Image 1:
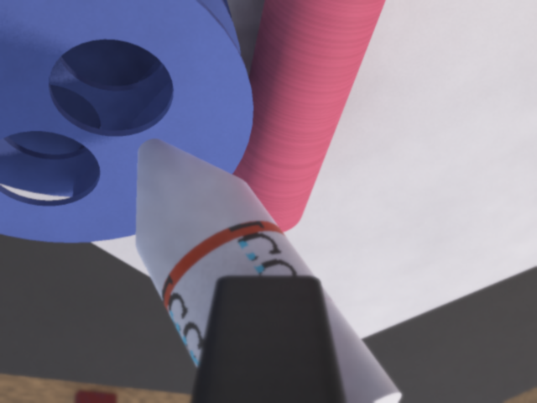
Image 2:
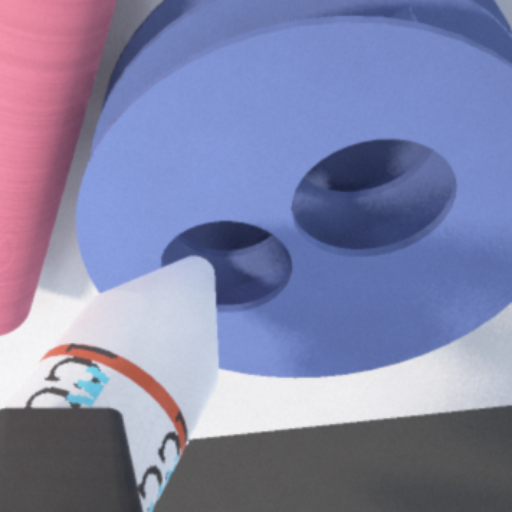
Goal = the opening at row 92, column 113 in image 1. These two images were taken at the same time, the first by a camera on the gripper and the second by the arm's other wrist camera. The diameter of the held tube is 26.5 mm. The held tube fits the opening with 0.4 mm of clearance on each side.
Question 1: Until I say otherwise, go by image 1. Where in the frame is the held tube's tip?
(151, 149)

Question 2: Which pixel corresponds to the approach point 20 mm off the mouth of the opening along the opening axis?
(113, 152)

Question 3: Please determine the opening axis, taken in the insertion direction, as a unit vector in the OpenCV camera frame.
[-0.19, -0.75, 0.63]

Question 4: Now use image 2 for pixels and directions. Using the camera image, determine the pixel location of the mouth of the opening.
(224, 269)

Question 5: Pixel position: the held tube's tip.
(198, 269)

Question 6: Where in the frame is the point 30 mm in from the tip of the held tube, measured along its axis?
(128, 377)

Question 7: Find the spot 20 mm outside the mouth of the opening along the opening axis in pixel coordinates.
(221, 343)

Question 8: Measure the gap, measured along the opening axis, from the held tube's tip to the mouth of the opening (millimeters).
10.6 mm

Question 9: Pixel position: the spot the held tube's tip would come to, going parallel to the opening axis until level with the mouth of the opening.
(200, 233)

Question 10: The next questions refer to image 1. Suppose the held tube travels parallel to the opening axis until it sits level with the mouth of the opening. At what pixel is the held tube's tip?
(149, 119)

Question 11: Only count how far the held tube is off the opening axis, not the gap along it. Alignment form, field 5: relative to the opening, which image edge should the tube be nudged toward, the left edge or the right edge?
Left edge

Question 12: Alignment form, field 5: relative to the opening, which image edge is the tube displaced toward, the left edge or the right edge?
Right edge

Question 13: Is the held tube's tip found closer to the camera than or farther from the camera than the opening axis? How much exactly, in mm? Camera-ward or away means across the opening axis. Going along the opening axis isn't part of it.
farther, 8.3 mm

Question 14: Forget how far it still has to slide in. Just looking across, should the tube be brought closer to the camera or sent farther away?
closer

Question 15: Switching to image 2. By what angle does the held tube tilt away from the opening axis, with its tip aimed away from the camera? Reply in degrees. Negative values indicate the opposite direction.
5.2

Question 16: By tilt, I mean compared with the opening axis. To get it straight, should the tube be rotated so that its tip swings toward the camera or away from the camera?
Toward the camera

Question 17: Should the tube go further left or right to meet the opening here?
right

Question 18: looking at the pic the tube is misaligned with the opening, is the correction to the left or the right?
to the right
